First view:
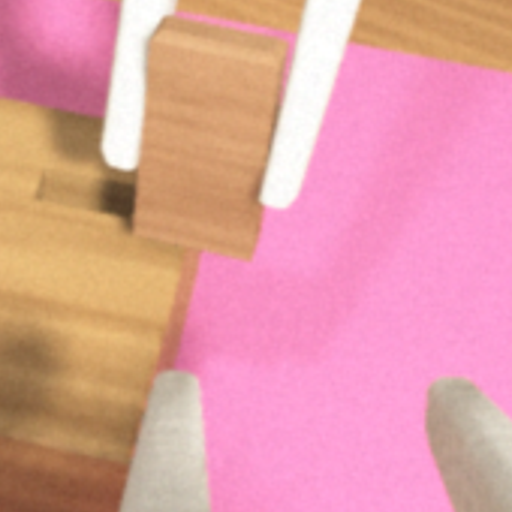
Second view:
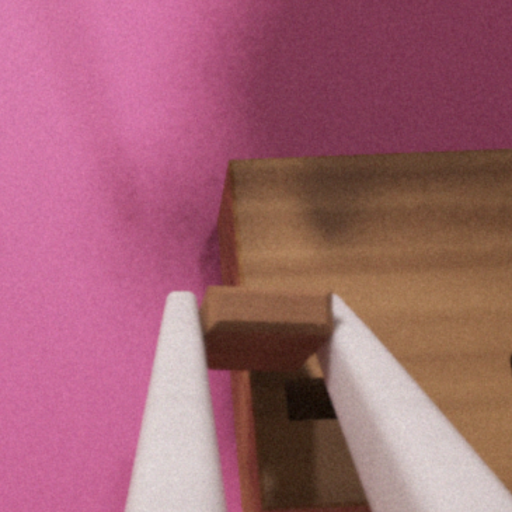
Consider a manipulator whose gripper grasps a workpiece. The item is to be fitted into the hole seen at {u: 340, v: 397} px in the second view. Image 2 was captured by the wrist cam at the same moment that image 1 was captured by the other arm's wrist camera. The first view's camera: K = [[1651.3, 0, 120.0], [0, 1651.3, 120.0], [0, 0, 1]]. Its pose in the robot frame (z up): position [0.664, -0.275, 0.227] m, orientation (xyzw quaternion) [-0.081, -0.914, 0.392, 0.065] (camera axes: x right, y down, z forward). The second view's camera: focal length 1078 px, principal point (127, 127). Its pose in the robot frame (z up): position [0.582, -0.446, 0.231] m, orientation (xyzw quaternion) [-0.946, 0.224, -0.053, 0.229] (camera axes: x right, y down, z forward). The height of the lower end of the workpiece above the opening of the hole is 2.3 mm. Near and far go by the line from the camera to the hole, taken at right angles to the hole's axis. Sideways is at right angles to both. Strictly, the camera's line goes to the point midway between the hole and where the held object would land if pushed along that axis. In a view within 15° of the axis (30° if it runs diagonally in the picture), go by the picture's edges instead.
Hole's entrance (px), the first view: (98, 194)
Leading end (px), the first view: (196, 240)
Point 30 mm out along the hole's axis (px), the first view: (109, 24)
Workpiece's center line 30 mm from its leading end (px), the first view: (218, 51)
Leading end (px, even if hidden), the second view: (241, 353)
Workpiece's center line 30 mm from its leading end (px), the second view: (269, 312)
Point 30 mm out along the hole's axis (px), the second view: (381, 342)
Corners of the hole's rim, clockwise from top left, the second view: (283, 379), (390, 374), (397, 416), (288, 421)
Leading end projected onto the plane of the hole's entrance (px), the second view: (240, 357)
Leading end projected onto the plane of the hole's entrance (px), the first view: (194, 252)

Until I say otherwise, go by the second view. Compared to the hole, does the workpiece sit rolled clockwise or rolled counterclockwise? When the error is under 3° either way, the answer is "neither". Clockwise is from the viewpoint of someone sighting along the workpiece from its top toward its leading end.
Clockwise

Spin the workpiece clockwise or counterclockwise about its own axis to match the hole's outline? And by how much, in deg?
Counterclockwise, 4°

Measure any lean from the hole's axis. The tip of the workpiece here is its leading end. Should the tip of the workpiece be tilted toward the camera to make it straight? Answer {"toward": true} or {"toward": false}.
{"toward": true}

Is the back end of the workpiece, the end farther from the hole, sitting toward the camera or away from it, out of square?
Toward the camera

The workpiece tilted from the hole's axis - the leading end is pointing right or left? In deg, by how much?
Left, 4°

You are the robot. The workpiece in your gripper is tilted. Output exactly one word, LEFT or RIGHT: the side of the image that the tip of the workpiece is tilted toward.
LEFT
